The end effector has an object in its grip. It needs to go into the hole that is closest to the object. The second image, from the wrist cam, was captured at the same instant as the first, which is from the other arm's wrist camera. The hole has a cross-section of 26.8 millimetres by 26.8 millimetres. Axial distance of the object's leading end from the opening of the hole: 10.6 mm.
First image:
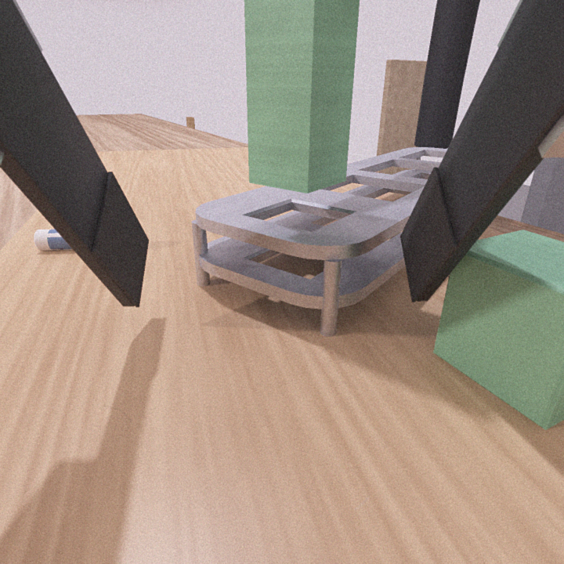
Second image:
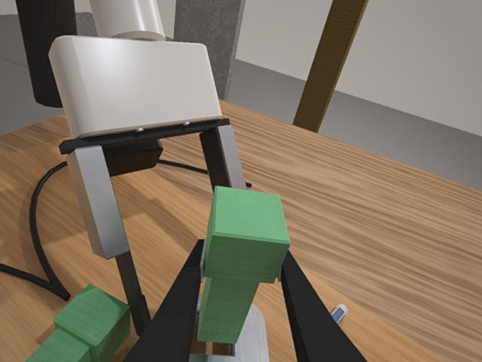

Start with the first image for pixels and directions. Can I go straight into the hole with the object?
Yes. It's lined up and straight, so guide it straight in.

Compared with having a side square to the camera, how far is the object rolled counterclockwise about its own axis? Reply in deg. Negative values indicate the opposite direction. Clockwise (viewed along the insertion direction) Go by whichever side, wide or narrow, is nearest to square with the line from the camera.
-35

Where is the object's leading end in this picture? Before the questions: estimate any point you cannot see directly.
(298, 181)

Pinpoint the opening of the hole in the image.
(300, 213)

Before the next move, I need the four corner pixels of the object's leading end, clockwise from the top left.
(248, 182), (290, 172), (346, 180), (307, 193)

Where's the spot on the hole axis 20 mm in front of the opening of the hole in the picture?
(302, 153)

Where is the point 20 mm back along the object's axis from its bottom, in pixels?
(299, 118)

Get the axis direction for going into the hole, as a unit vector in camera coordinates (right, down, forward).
[-0.01, 0.90, 0.43]

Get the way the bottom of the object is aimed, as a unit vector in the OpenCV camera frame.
[-0.01, 0.90, 0.43]

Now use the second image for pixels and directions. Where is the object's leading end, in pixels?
(217, 323)

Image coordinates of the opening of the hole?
(213, 331)

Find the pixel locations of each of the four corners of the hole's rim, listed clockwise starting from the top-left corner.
(194, 310), (233, 314), (233, 354), (190, 352)

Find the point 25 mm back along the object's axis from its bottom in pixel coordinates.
(224, 300)

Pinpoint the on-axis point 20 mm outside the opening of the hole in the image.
(217, 314)

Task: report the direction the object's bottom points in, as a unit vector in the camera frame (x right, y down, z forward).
[-0.20, 0.80, 0.56]

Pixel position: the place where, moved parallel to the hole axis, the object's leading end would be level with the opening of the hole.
(214, 332)

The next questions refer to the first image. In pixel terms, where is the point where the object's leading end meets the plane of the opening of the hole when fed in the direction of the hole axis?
(297, 212)

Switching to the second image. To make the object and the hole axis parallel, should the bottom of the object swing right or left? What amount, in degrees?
0°
